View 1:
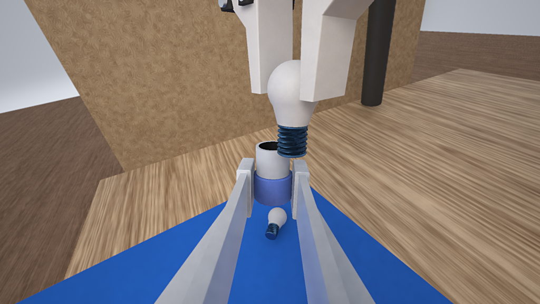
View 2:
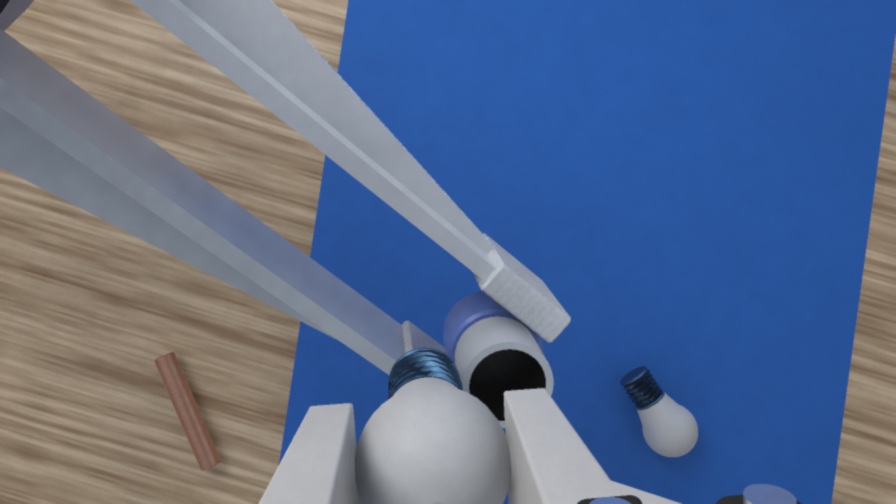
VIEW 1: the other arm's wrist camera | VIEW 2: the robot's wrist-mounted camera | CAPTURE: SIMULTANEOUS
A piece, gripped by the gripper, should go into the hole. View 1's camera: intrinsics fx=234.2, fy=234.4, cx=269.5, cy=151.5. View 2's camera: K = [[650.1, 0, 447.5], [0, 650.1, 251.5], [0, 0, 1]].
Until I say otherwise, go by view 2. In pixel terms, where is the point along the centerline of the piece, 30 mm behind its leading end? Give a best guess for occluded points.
(433, 468)

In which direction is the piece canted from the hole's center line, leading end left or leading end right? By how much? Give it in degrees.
0°

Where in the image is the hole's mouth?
(507, 385)

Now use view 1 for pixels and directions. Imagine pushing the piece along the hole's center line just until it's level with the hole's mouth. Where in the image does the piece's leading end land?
(291, 155)

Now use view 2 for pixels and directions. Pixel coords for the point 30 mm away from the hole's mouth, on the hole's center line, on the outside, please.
(540, 470)

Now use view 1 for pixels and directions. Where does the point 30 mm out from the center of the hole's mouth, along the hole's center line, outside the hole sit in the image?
(273, 86)

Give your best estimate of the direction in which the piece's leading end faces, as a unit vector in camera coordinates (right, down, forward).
[-0.01, 0.95, 0.32]

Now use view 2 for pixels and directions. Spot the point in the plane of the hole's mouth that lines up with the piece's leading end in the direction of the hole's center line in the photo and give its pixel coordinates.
(423, 377)

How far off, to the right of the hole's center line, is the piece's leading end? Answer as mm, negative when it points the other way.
-15.4

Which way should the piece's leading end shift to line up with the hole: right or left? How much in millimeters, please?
right, 15.4 mm

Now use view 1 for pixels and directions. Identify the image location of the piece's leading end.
(291, 153)

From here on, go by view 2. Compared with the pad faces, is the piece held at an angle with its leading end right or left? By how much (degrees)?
left, 1°

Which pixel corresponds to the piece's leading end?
(424, 379)

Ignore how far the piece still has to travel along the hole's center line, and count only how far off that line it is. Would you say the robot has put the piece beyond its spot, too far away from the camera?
No

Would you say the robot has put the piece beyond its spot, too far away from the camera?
No

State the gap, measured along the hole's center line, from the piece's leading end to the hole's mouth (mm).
1.0 mm

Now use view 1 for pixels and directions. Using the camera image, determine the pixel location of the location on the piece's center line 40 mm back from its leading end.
(295, 61)

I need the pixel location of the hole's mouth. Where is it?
(273, 145)
